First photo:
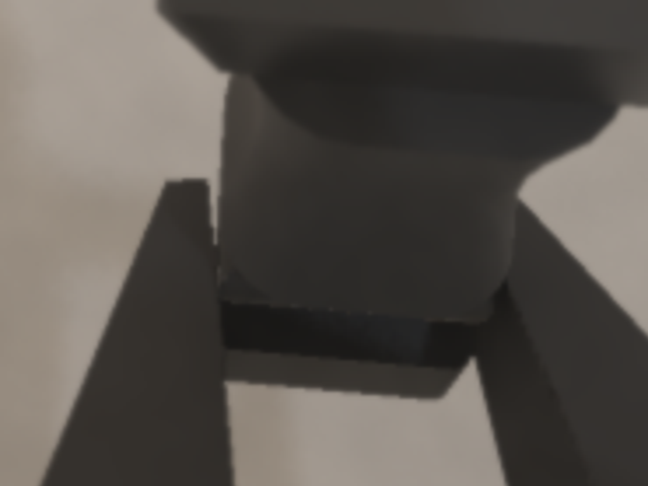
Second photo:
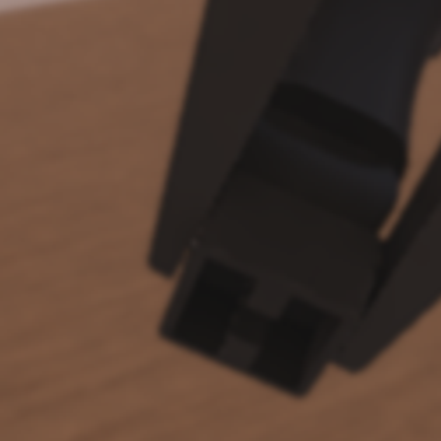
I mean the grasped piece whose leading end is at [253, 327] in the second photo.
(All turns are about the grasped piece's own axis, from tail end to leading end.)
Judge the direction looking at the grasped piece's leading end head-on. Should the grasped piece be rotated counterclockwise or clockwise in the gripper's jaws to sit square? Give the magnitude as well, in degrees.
clockwise, 5.4 degrees

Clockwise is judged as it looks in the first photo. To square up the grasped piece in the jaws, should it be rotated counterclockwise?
yes
